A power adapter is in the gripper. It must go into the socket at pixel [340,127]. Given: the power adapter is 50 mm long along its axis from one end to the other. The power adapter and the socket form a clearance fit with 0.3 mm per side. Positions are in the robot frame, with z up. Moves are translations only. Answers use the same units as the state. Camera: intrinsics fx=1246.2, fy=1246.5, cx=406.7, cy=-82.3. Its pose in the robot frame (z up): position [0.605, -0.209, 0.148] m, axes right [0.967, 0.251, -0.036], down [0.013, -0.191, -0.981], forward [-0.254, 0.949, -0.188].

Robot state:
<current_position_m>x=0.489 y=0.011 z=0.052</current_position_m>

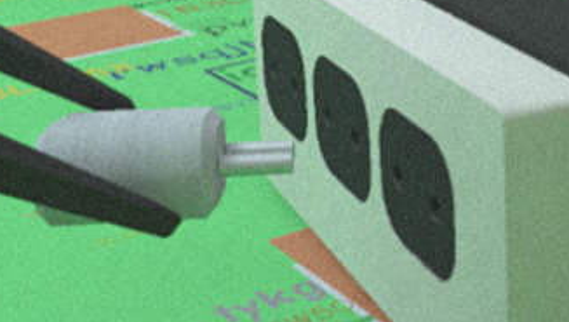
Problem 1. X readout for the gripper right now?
0.489
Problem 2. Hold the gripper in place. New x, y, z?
x=0.489 y=0.011 z=0.052
